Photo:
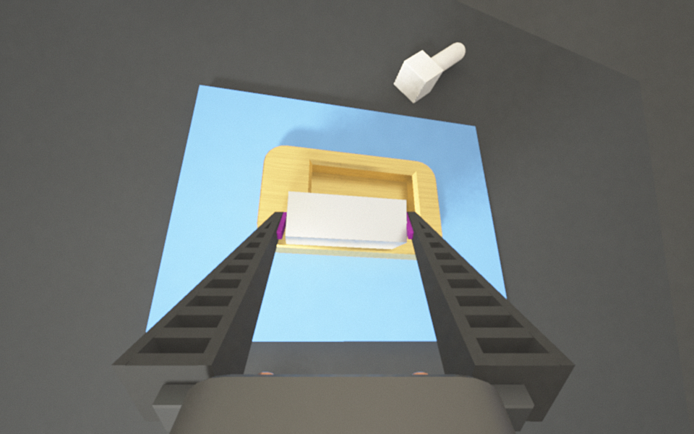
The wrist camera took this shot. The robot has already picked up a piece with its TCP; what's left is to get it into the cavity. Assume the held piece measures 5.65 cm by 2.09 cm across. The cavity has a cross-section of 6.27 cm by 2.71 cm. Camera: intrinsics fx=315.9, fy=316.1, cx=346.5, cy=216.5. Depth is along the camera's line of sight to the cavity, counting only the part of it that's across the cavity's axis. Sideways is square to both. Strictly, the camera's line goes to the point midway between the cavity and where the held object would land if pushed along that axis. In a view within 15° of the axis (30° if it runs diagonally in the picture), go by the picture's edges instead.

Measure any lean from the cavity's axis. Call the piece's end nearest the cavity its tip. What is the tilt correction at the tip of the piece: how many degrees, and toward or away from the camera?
8° toward the camera
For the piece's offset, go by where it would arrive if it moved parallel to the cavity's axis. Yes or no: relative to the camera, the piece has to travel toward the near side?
No
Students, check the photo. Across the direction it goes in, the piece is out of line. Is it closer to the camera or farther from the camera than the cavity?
Closer
